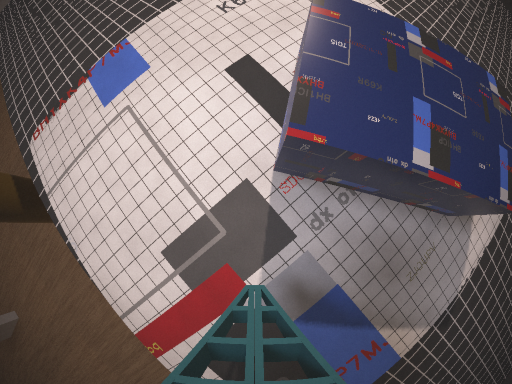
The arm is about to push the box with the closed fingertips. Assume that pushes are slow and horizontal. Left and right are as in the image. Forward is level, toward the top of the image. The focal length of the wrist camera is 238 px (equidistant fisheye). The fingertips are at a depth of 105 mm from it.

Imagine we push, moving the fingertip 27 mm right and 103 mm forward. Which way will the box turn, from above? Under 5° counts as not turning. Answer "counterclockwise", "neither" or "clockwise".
clockwise

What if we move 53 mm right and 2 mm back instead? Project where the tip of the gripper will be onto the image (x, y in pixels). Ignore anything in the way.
(360, 286)
